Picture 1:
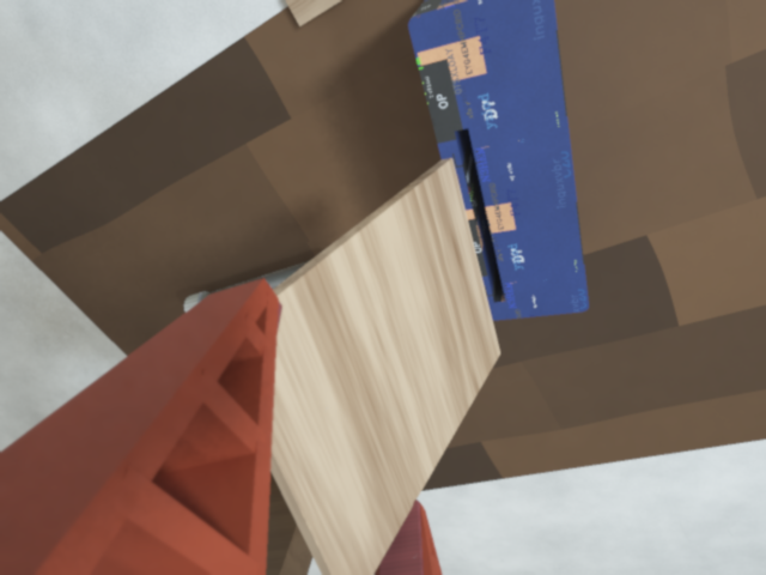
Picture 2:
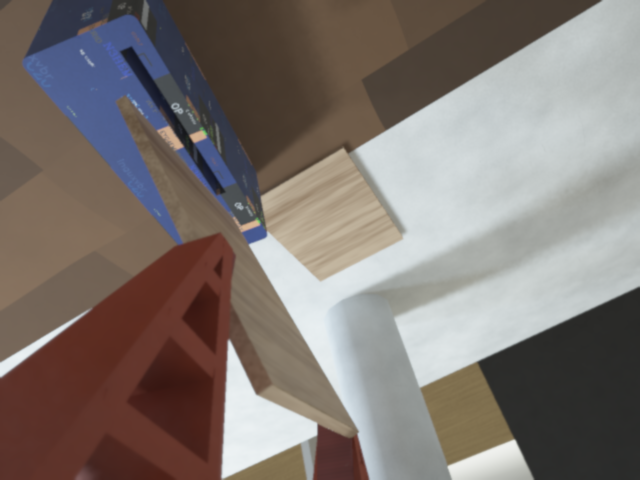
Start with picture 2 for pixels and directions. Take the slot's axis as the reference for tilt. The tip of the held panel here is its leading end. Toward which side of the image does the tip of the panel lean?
Left
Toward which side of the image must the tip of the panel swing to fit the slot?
Right
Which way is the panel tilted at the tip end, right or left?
Left
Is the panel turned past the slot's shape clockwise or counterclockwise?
counterclockwise
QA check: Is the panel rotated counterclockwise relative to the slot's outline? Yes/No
Yes
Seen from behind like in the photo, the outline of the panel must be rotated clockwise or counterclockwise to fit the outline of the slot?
clockwise
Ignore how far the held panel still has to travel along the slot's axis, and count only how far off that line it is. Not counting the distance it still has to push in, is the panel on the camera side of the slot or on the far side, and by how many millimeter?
On the camera side, 0.7 mm.
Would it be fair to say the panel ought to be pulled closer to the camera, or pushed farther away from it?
pushed
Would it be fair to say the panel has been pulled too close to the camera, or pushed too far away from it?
pulled
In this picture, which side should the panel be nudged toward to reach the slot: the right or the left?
It should be nudged toward the left.
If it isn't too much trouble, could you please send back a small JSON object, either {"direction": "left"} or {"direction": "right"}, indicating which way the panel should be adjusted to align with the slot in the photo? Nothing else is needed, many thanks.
{"direction": "left"}
